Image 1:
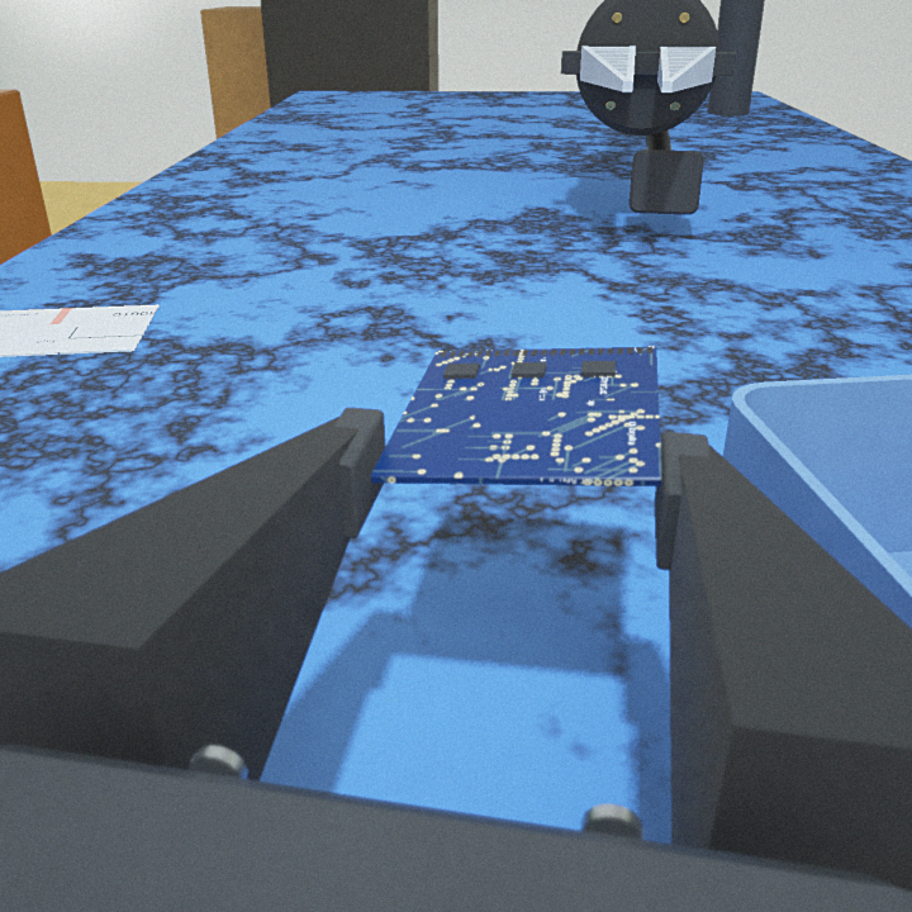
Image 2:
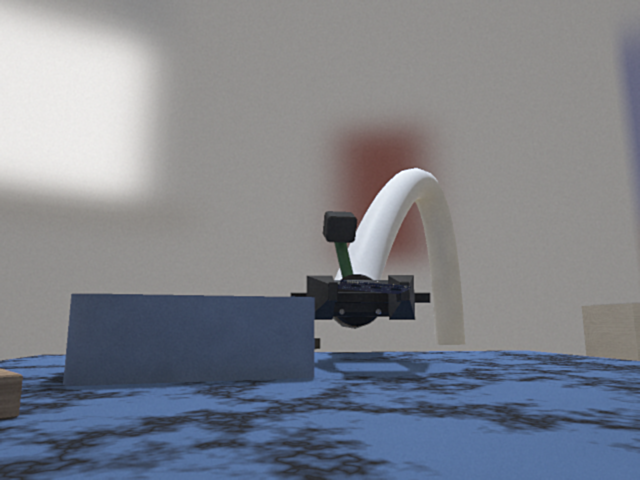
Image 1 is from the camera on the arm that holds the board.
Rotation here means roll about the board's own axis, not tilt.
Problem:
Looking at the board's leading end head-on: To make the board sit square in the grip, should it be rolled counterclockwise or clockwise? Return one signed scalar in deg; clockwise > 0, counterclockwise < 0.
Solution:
-5

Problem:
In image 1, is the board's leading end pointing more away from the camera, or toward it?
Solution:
away
